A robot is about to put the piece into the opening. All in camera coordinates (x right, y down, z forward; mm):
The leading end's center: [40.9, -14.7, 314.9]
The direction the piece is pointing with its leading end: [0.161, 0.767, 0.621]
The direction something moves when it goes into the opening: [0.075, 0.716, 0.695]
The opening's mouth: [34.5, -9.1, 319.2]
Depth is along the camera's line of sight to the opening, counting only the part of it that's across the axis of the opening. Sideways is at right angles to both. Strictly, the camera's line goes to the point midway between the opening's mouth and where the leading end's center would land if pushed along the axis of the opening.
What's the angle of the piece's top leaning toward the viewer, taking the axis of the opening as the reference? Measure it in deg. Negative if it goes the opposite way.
-4.6
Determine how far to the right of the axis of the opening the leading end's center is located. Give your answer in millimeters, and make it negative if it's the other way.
7
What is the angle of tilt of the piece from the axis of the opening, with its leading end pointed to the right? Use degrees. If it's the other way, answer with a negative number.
5.5
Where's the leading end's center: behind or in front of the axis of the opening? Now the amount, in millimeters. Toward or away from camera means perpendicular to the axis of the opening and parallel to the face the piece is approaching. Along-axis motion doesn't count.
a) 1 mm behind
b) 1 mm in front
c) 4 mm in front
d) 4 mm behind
a
